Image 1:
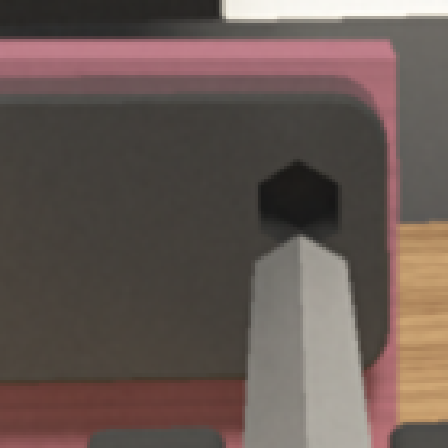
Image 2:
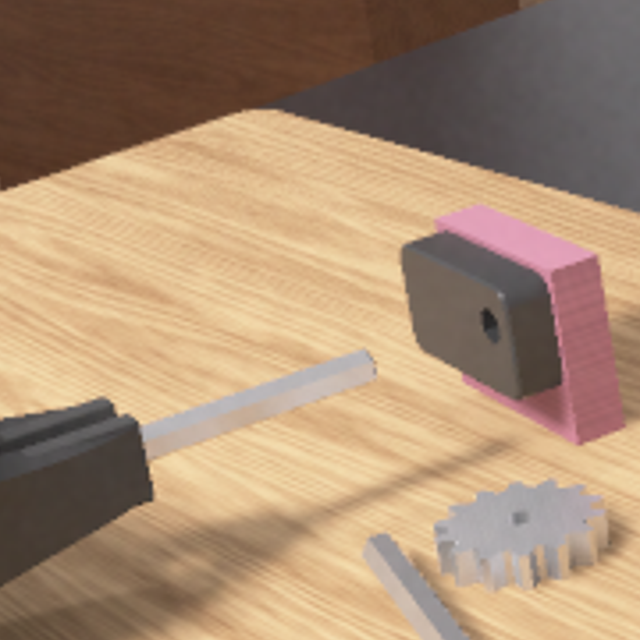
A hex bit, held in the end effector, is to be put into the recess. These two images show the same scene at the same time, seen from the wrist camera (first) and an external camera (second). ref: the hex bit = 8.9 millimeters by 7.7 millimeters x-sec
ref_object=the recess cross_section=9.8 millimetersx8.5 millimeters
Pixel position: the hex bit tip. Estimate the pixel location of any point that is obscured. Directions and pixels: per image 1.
[301, 286]
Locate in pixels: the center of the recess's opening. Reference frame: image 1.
[299, 207]
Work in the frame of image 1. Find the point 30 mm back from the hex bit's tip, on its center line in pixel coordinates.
[305, 408]
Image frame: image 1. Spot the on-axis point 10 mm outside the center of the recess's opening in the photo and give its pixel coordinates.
[300, 231]
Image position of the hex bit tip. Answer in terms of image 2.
[369, 365]
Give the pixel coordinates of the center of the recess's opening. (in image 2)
[490, 326]
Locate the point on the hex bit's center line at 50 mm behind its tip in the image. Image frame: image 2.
[172, 434]
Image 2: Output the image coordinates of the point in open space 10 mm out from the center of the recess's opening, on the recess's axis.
[454, 338]
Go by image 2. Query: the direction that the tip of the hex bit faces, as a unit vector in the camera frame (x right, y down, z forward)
[0.83, -0.29, 0.47]
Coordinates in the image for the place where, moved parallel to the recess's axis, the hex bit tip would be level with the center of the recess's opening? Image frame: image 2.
[489, 322]
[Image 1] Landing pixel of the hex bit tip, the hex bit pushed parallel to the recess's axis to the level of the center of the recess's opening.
[298, 199]
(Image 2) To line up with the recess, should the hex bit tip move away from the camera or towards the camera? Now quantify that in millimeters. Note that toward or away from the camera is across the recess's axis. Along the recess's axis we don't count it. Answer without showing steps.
0 mm
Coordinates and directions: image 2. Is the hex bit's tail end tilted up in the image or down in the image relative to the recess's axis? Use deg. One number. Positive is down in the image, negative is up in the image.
0
